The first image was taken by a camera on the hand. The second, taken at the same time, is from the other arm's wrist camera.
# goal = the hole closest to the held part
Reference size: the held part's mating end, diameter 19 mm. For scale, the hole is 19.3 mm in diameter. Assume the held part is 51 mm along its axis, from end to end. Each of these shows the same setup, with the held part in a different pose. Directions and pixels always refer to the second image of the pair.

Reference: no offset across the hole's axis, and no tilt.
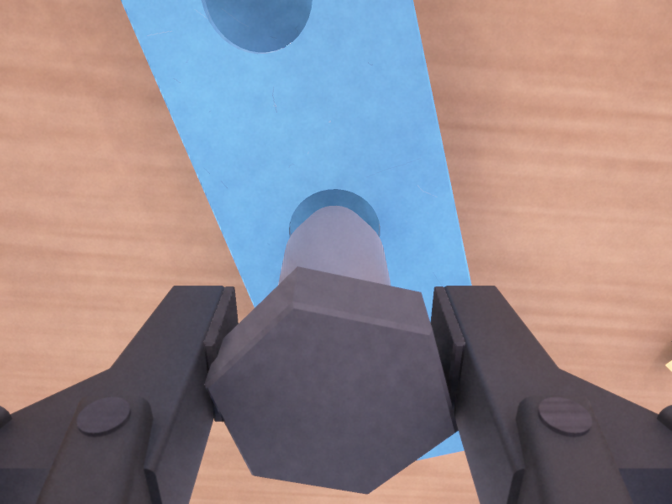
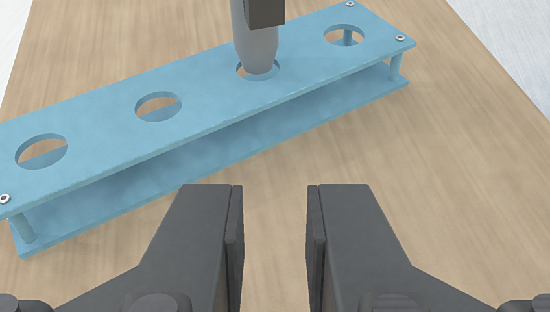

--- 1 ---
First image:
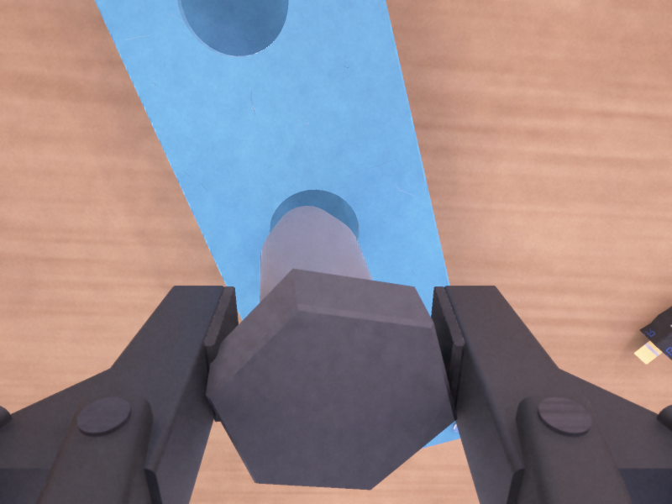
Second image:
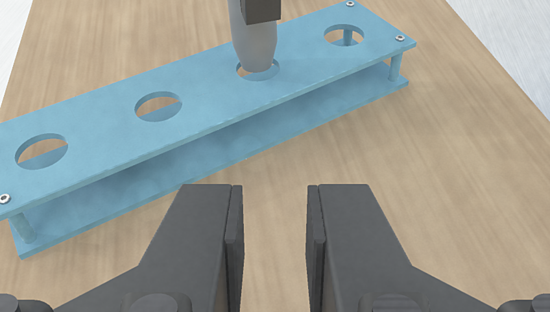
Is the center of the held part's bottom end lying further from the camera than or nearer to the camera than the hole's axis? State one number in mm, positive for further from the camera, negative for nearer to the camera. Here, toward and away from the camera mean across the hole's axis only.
-1.8
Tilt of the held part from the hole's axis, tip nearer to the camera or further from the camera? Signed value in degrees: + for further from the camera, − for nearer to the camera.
-4
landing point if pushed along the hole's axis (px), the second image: [257, 70]

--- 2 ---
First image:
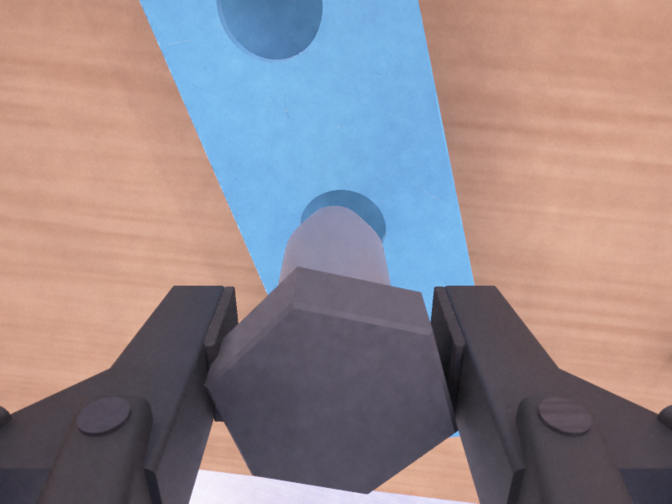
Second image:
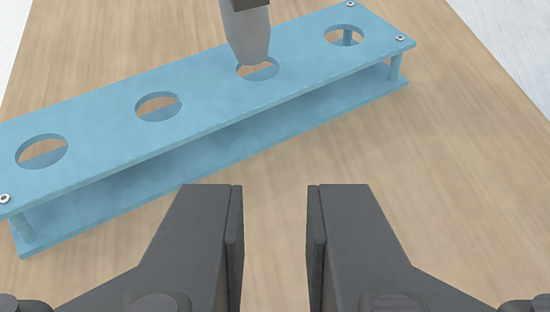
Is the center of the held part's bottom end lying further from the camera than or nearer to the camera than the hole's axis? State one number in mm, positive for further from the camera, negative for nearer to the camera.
-1.6
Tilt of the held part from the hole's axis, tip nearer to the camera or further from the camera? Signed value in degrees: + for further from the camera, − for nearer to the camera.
-4
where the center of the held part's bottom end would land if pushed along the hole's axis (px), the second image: [253, 70]

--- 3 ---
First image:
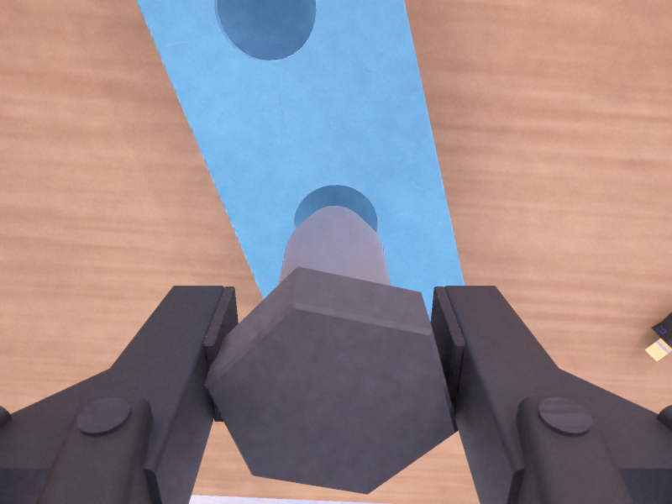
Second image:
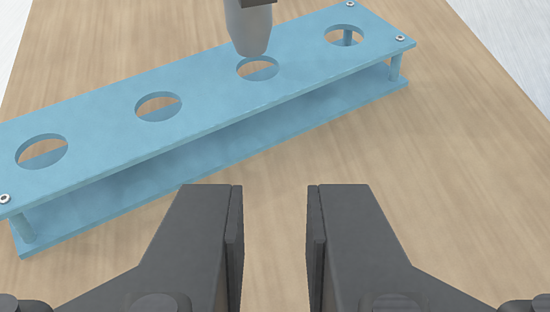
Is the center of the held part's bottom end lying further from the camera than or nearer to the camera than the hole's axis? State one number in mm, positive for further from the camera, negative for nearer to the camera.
-0.7
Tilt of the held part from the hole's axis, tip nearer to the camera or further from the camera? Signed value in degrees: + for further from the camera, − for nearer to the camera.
0
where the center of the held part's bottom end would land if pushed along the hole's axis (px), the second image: [252, 69]
